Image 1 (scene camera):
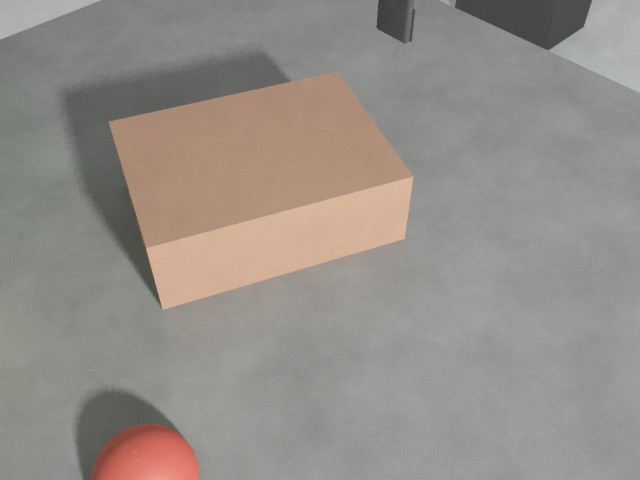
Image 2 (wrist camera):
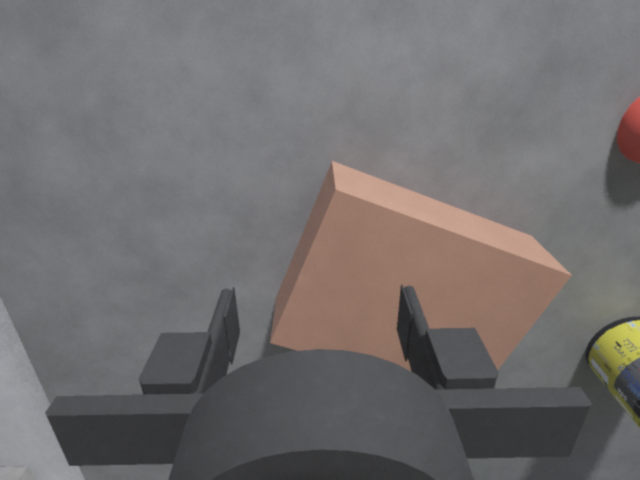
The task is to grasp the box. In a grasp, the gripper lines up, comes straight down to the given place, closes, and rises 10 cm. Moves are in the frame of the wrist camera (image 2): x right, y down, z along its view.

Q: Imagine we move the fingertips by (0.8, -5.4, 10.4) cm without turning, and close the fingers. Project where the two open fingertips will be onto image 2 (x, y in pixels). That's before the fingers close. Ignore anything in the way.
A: (283, 193) and (378, 191)

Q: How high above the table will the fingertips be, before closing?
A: 3.8 cm

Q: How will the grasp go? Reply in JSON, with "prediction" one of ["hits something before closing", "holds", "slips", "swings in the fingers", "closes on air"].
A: {"prediction": "hits something before closing"}

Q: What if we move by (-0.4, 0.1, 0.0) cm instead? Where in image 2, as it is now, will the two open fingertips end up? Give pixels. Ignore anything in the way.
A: (226, 312) and (387, 309)

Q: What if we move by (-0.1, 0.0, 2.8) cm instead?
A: (248, 299) and (384, 297)
